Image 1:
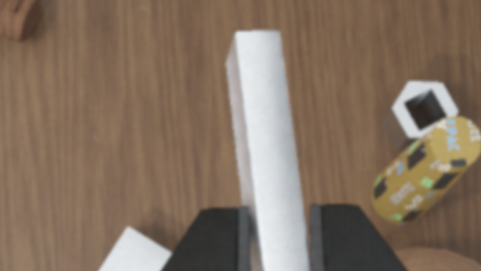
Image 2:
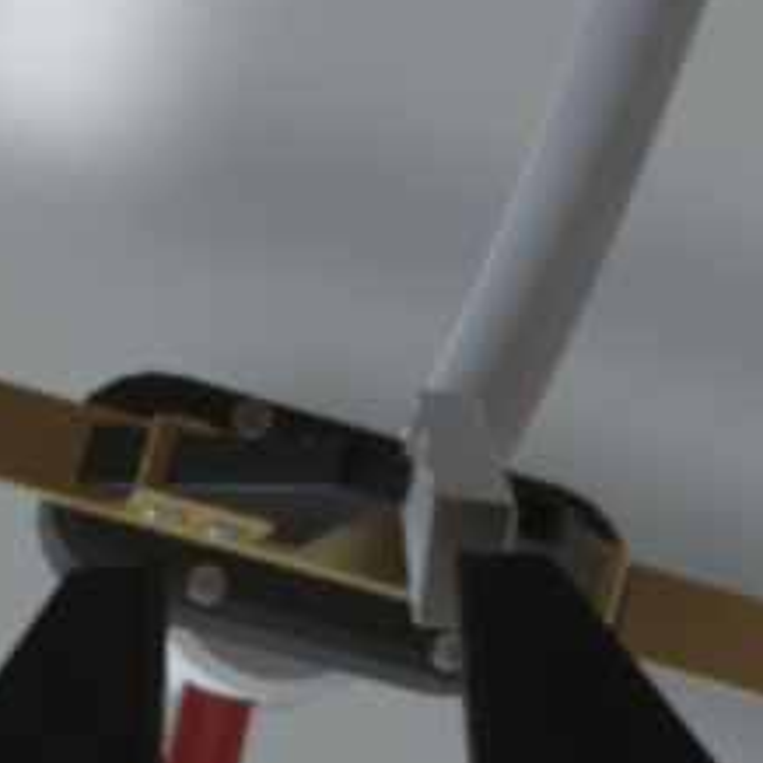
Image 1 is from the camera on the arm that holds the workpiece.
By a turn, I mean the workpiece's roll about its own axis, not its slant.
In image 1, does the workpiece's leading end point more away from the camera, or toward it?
Away
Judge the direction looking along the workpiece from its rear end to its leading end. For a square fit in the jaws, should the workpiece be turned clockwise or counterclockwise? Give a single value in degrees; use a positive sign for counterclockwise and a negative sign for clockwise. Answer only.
11
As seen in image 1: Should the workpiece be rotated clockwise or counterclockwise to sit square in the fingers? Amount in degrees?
11° counterclockwise
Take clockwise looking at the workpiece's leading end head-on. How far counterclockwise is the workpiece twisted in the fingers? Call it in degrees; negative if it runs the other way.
11
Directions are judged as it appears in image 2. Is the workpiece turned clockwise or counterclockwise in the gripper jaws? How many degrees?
11° counterclockwise
